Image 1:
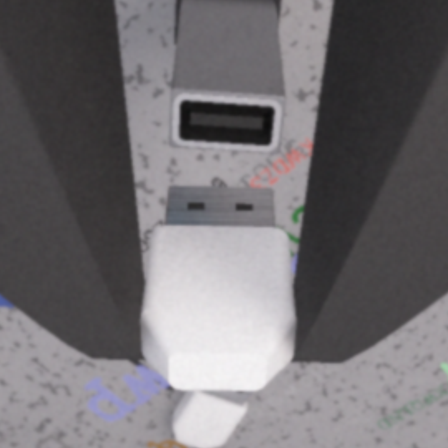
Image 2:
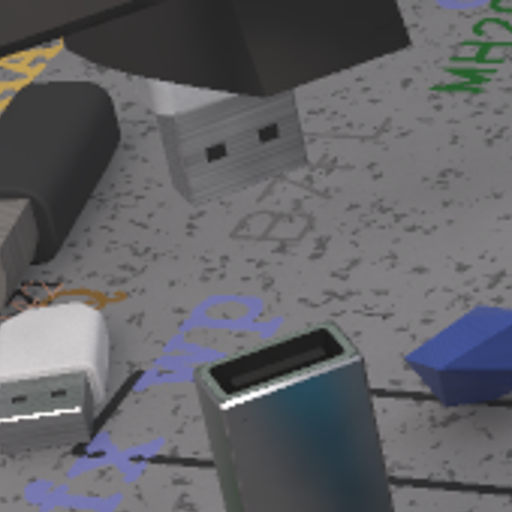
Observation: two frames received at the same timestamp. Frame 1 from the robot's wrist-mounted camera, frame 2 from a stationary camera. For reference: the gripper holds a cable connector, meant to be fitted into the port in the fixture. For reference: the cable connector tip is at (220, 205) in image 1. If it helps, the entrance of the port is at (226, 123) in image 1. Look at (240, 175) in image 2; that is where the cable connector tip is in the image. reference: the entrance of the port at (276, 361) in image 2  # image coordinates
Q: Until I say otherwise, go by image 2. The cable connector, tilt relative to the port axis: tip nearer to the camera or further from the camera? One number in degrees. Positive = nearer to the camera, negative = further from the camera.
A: 0

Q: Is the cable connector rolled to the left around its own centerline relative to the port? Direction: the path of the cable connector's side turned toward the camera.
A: No

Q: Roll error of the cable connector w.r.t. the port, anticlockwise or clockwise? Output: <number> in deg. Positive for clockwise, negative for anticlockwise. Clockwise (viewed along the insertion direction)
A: -3

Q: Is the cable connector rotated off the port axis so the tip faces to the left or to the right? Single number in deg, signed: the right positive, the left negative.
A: 0

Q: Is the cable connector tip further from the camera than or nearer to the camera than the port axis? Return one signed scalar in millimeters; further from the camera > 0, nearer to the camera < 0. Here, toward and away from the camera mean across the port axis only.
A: 0.6

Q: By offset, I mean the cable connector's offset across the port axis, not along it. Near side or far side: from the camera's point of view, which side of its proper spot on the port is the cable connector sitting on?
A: Far side
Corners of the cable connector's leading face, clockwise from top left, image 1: (168, 184), (273, 186), (271, 225), (169, 223)
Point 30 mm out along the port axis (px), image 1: (225, 223)
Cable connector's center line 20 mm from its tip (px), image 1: (219, 290)
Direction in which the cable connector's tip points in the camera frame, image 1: [-0.01, -0.62, 0.78]
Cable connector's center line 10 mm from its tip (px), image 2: (223, 97)
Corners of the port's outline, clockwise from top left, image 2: (206, 368), (325, 326), (347, 353), (227, 396)
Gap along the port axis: 24.7 mm
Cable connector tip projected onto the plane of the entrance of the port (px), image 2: (281, 357)
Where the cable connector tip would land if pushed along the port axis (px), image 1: (221, 125)
